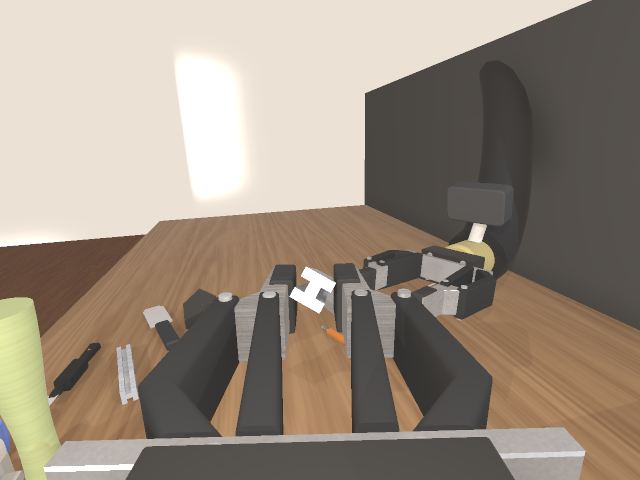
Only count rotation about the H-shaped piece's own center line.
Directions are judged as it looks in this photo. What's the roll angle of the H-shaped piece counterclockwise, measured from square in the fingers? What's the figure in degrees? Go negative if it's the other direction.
-30
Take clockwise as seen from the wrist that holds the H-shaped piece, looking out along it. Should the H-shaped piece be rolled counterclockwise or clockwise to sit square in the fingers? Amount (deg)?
30° counterclockwise
